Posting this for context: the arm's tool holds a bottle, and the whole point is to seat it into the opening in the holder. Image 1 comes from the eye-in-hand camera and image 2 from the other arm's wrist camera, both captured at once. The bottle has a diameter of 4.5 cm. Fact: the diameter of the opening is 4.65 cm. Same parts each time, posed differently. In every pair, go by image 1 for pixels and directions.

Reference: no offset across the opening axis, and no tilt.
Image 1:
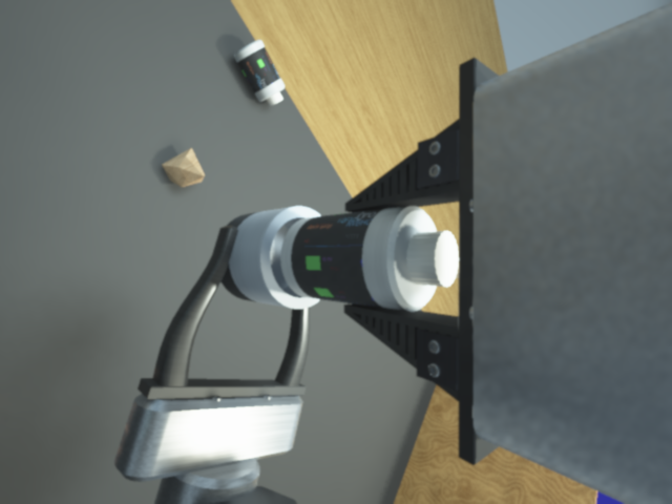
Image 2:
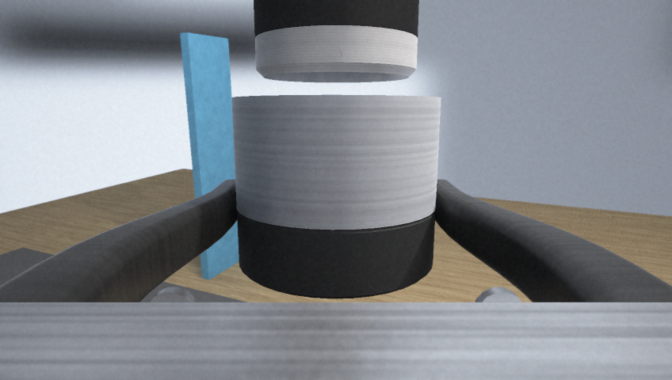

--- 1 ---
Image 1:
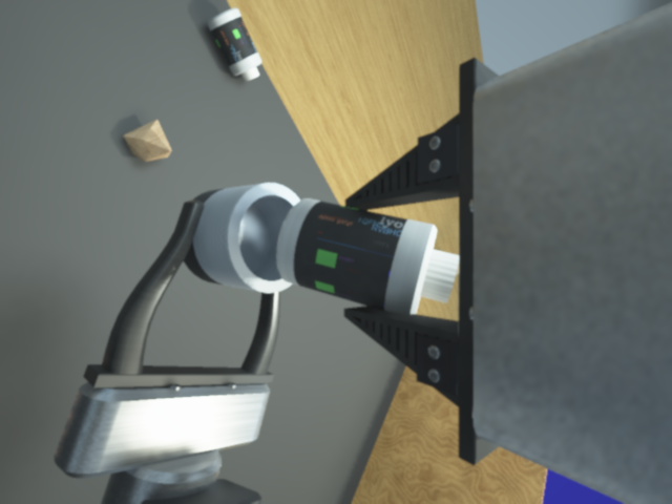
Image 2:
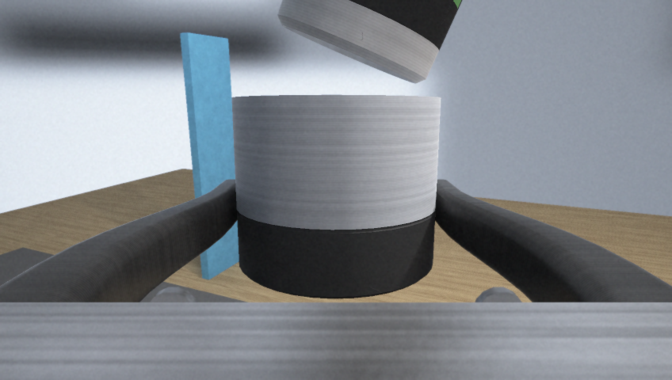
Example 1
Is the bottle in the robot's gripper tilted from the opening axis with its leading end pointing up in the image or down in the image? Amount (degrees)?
Up, 12 degrees

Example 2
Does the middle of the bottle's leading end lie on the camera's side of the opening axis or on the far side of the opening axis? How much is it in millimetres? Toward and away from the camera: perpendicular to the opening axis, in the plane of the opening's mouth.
Far side, 3.9 mm

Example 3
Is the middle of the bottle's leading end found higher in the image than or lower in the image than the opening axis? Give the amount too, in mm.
Lower, 0.5 mm

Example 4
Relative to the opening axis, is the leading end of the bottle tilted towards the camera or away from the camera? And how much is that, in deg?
Towards, 20 degrees
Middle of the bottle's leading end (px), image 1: (296,239)

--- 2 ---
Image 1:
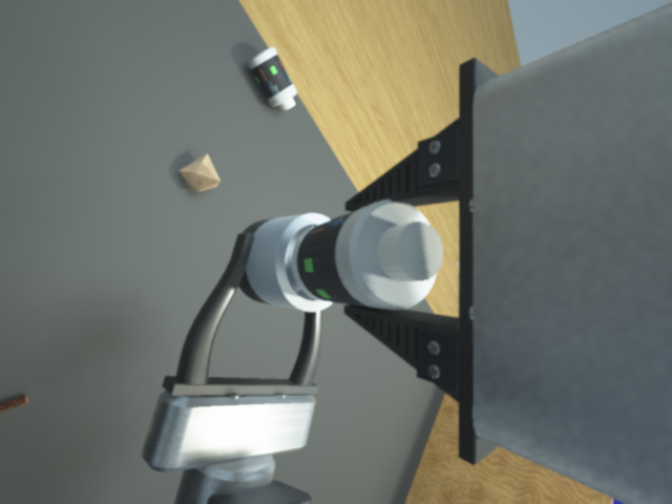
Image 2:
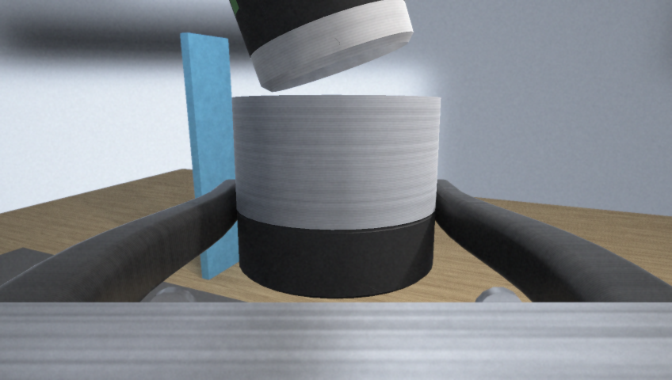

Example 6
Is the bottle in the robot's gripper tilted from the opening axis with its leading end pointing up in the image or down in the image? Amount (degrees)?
Down, 4 degrees

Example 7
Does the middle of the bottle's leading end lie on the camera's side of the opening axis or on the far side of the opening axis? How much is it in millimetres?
Far side, 0.7 mm

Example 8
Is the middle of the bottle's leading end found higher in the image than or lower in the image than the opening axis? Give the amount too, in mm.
0.0 mm

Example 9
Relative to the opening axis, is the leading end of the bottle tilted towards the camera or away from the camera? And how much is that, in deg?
Away, 19 degrees
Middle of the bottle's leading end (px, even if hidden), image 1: (326,262)

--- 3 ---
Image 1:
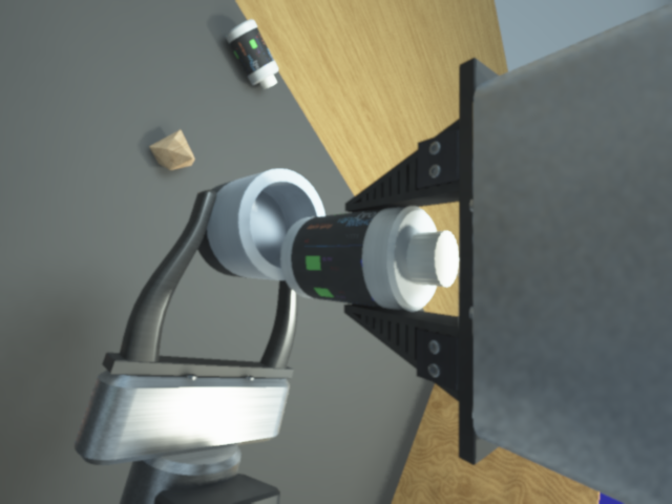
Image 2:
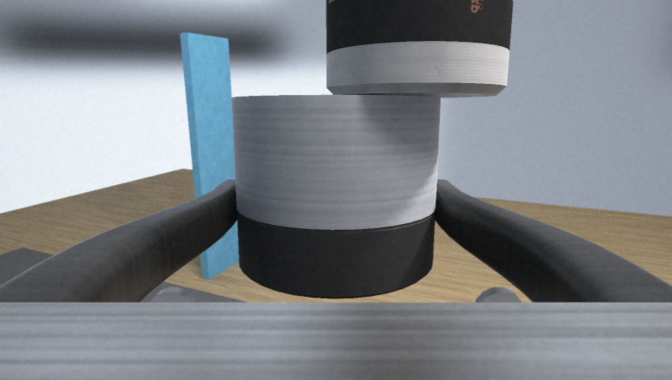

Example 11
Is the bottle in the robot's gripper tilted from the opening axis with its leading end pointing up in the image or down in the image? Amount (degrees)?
0 degrees

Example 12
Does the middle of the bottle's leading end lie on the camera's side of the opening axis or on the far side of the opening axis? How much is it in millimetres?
Far side, 14.7 mm

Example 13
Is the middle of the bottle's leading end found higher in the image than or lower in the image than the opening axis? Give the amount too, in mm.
Lower, 18.1 mm

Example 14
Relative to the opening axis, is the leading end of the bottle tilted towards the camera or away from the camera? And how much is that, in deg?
0 degrees
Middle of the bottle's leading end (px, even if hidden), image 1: (309,257)

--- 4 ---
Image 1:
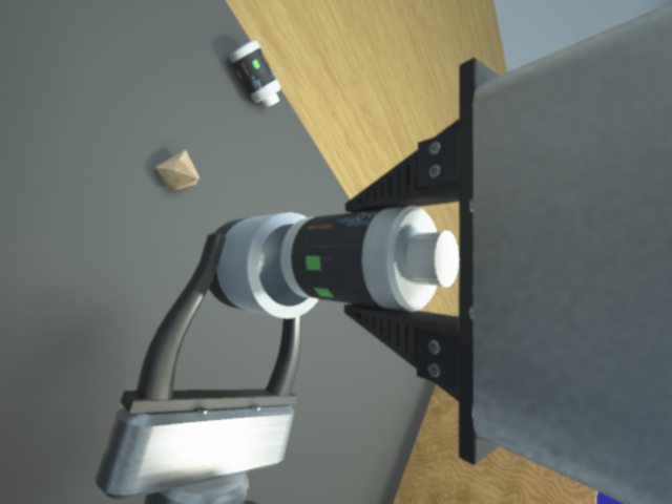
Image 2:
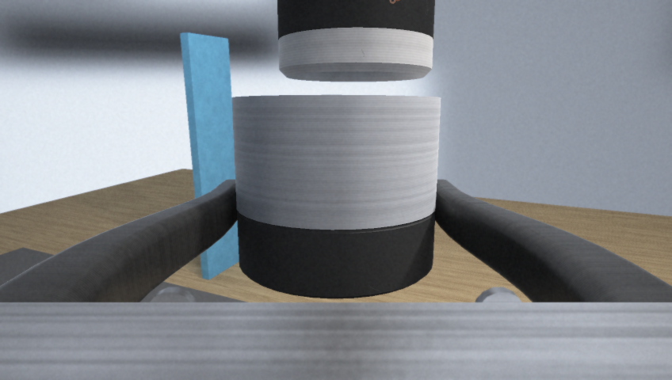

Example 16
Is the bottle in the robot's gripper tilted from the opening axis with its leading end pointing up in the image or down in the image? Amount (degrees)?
0 degrees

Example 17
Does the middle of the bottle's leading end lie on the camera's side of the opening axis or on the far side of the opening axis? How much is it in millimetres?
Far side, 7.0 mm

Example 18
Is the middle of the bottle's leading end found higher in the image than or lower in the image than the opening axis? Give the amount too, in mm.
Higher, 4.5 mm

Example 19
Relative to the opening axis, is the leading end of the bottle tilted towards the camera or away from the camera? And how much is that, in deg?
0 degrees
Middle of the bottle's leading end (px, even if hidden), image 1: (309,257)

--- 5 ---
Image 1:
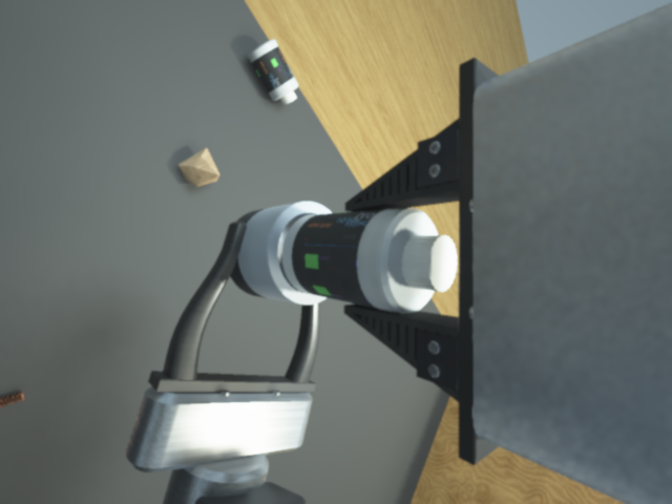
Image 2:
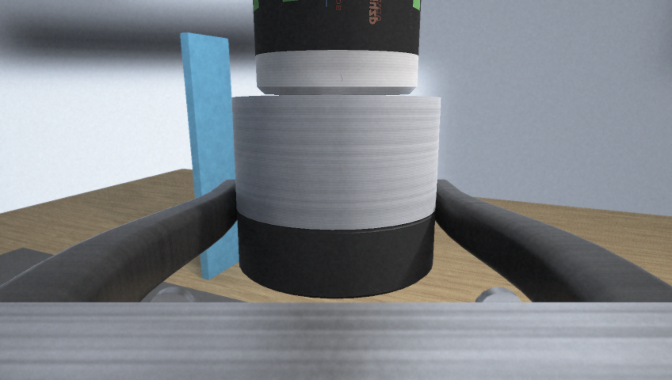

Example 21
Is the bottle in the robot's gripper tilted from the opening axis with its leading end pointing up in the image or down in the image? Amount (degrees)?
Up, 3 degrees

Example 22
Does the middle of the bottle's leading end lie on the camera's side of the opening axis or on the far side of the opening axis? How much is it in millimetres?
0.0 mm

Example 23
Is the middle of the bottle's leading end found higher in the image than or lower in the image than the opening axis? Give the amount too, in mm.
Lower, 0.7 mm

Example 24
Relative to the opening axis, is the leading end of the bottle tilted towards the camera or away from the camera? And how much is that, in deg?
Away, 1 degree
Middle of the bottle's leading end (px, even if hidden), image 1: (312,254)
